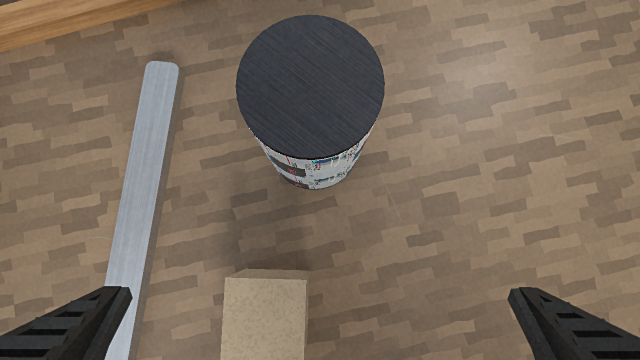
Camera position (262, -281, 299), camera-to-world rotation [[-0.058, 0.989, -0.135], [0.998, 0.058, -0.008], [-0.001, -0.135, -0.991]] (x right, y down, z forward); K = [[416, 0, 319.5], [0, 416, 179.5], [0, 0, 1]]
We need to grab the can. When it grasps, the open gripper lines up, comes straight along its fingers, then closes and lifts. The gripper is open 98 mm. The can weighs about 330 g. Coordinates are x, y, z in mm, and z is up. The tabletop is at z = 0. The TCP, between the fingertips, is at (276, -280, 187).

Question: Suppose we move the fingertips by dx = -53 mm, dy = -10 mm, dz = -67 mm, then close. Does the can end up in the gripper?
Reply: No.

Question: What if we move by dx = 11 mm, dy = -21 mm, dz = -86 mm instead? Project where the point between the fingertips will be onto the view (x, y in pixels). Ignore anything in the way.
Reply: (272, 289)

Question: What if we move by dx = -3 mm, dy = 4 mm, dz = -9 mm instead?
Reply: (334, 279)

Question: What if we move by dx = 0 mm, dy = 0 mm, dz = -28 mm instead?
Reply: (320, 280)
